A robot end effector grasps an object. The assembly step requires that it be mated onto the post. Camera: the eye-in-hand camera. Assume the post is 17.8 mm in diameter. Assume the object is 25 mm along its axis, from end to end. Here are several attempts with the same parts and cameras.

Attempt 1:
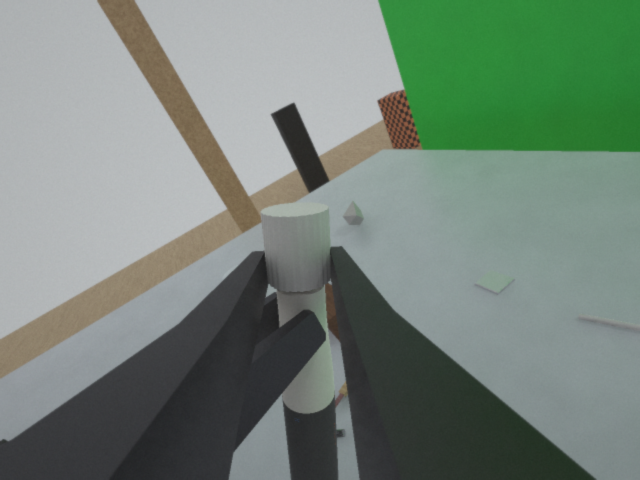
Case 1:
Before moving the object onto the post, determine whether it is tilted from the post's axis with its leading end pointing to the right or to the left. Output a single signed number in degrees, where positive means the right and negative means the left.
0
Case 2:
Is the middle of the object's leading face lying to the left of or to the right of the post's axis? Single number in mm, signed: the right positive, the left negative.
0.0
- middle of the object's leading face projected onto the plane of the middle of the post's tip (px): (300, 283)

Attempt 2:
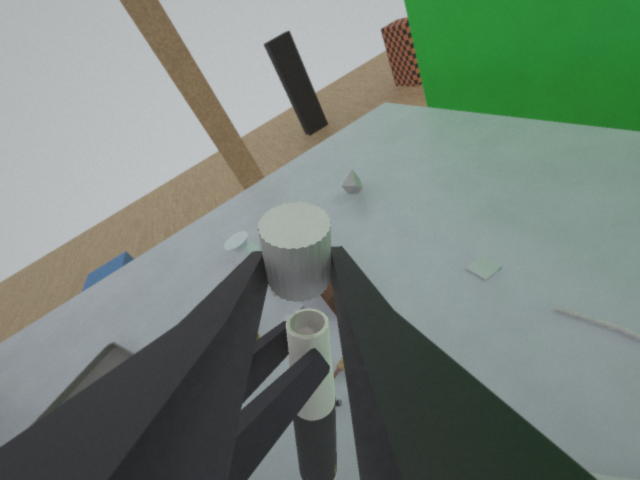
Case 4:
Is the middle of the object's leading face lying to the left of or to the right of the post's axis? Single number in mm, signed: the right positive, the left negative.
-1.6
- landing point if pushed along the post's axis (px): (303, 326)
